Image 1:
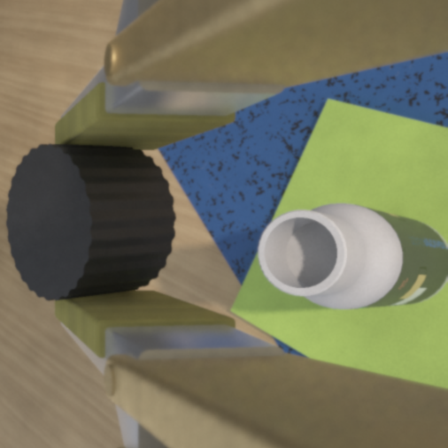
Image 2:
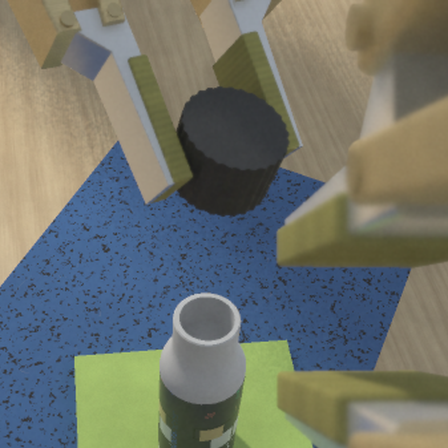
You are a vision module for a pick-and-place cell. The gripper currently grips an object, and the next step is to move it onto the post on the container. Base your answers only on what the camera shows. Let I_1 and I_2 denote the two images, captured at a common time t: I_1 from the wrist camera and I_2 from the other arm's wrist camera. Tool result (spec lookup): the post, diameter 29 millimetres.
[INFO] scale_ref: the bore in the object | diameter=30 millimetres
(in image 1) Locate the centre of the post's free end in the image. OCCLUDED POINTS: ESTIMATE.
[299, 252]

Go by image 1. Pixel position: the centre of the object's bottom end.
[122, 218]

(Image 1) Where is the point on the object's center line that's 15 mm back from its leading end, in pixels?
[72, 221]

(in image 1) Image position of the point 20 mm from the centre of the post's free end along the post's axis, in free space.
[271, 250]

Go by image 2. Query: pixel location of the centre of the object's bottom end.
[217, 174]

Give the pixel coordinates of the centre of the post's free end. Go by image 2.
[207, 318]

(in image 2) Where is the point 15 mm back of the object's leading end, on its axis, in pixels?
[229, 144]

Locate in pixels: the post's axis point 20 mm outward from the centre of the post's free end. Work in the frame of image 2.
[209, 288]

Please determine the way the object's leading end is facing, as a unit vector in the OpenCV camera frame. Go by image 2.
[-0.27, 0.51, 0.82]

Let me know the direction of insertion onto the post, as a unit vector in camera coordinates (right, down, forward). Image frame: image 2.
[-0.07, 0.61, 0.79]

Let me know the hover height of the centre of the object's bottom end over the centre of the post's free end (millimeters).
86.9

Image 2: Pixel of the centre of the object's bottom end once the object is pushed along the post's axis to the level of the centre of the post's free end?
[203, 331]

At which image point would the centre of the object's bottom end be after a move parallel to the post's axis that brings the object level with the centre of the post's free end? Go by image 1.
[283, 237]

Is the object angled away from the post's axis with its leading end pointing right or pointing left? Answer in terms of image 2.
left

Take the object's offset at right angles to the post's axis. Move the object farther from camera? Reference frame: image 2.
Yes

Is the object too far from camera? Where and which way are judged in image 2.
No

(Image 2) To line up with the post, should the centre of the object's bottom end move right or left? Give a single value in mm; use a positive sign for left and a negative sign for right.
-0.9

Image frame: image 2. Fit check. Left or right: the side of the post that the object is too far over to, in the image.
Left

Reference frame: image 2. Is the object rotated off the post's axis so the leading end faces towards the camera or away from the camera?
away

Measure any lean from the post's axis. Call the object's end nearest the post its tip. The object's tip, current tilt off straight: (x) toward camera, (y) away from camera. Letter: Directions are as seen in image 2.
y

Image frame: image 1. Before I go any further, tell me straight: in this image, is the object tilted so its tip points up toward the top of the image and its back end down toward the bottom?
Yes

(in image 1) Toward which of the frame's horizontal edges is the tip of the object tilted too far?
Toward the top edge
